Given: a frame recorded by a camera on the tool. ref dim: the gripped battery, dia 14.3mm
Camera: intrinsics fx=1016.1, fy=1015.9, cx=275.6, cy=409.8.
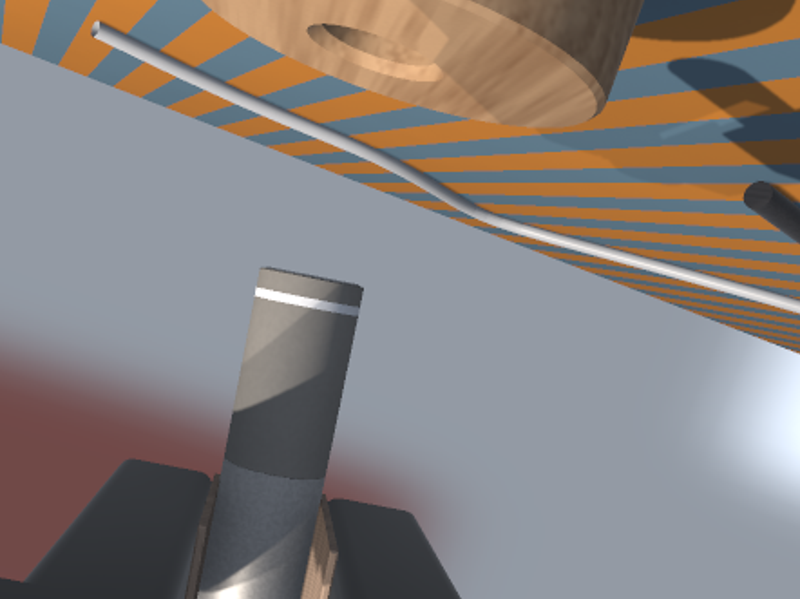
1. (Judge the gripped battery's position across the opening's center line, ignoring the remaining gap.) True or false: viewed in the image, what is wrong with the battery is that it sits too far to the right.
True

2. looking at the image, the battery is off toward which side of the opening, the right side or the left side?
the right side

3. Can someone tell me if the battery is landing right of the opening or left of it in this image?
It's landing right of it.

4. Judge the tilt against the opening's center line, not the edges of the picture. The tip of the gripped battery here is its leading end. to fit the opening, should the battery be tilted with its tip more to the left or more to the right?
right

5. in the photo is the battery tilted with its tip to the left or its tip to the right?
left
